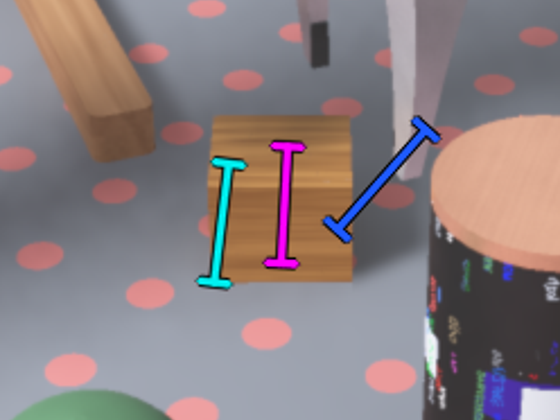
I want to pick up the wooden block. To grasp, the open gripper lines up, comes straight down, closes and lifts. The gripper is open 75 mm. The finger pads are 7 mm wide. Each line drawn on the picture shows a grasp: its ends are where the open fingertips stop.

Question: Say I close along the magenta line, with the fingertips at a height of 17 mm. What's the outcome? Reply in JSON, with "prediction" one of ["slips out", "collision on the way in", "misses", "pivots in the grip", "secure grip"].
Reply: {"prediction": "secure grip"}
